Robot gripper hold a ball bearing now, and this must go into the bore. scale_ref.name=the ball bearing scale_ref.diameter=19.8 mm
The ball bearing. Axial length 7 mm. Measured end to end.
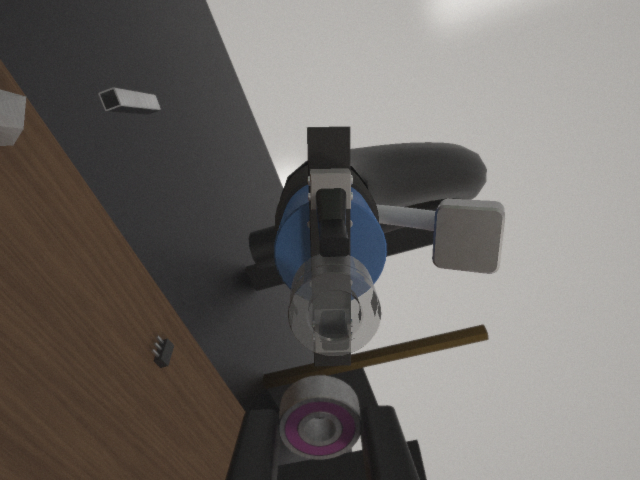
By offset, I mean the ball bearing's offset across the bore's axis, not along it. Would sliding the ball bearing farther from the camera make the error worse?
No
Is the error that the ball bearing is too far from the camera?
No
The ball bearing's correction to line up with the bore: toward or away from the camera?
Away
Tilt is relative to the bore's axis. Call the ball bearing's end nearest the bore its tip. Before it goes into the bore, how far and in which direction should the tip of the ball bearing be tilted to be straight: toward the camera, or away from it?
4° away from the camera
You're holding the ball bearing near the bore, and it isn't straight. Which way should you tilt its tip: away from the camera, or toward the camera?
away
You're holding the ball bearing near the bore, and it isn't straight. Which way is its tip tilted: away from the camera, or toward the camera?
toward
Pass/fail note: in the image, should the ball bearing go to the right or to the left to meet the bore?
To the right
